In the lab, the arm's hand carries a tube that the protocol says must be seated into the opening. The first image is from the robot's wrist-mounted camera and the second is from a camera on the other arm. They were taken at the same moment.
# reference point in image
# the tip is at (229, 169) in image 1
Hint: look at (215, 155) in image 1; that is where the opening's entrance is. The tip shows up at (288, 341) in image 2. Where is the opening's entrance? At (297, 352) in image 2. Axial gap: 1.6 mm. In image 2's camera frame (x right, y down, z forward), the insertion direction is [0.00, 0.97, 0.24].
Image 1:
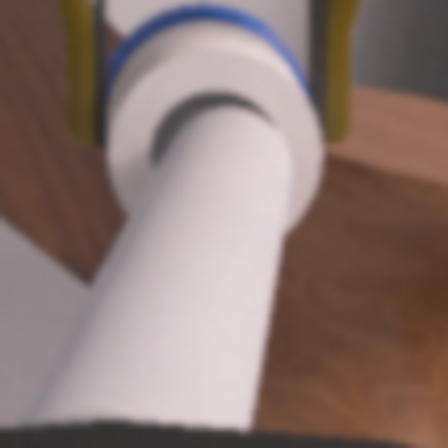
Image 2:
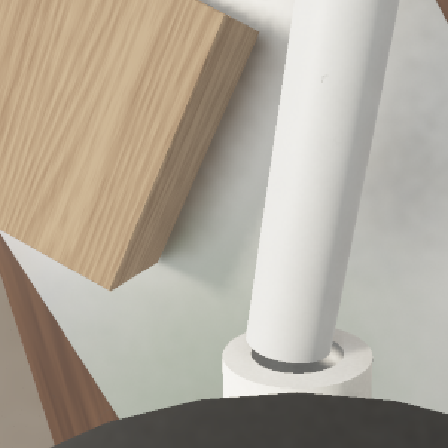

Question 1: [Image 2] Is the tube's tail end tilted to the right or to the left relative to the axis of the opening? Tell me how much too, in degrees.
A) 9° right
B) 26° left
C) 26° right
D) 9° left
A

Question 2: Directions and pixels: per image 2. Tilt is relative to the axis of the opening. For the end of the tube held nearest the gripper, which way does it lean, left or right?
right

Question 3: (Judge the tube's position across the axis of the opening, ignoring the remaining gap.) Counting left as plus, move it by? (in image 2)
-1.9 mm

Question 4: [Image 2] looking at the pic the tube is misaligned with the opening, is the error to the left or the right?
to the left

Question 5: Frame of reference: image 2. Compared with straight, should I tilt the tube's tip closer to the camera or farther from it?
Closer to the camera.

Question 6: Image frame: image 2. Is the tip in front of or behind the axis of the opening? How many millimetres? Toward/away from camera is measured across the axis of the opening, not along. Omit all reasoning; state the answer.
1.8 mm behind
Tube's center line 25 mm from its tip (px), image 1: (214, 211)
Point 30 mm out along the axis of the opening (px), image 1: (231, 216)
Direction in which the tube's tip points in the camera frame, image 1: [0.17, -0.10, 0.98]
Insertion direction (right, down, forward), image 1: [0.02, -0.15, 0.99]
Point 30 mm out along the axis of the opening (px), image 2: (298, 212)
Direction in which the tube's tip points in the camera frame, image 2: [-0.16, 0.94, 0.29]
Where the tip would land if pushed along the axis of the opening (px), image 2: (288, 348)
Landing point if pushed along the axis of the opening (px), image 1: (228, 166)
